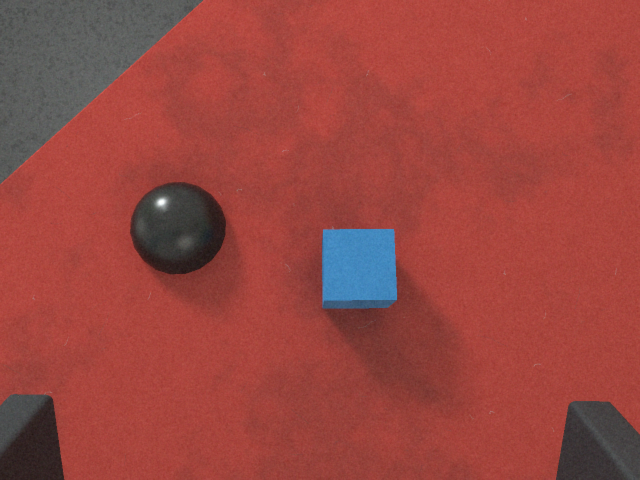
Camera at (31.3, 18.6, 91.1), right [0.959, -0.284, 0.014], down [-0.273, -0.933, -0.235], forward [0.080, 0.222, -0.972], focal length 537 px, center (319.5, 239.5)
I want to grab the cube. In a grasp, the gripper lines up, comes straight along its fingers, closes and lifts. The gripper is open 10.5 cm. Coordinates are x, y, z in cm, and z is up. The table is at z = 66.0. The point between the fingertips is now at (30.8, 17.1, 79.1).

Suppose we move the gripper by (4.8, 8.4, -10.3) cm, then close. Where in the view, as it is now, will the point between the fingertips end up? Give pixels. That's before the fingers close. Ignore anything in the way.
(364, 185)

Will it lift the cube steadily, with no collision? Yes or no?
No
